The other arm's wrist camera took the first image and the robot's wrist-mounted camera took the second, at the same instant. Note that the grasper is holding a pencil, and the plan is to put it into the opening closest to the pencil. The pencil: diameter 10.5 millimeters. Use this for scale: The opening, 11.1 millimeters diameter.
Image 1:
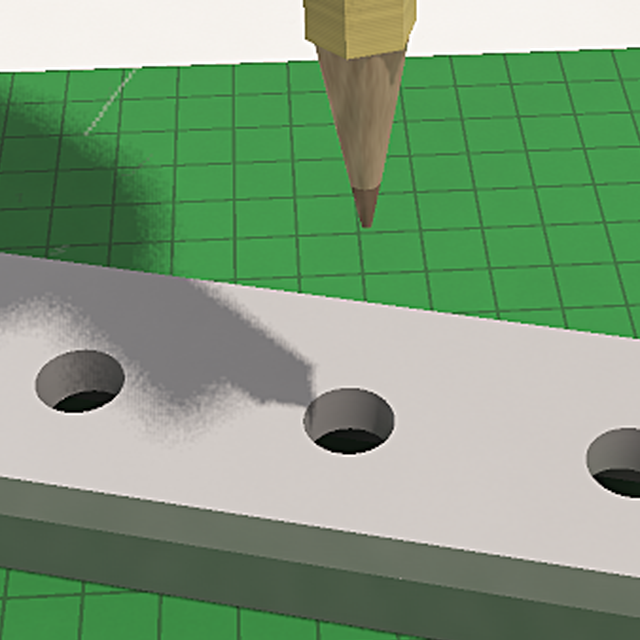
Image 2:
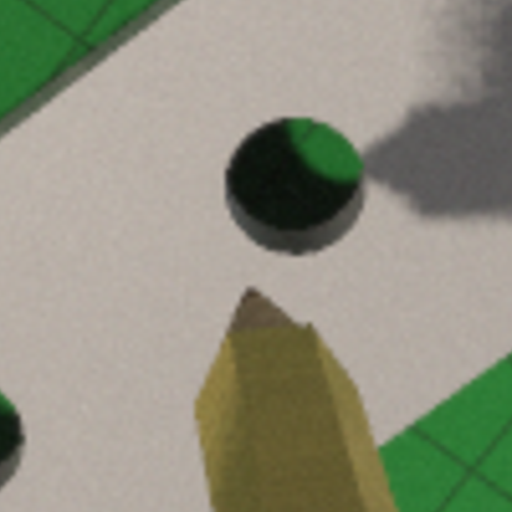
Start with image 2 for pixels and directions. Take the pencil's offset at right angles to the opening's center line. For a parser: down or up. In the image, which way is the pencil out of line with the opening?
up
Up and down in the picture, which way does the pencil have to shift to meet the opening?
Down
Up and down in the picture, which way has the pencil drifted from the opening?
Up
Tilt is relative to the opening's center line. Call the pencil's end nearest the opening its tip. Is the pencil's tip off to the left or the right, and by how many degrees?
The left, 3°
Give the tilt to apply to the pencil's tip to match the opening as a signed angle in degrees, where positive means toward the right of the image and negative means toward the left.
+3°
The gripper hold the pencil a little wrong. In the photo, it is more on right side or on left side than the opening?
Left side
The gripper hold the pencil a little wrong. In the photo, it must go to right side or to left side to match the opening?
Right side
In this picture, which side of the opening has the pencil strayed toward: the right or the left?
It has strayed toward the left.
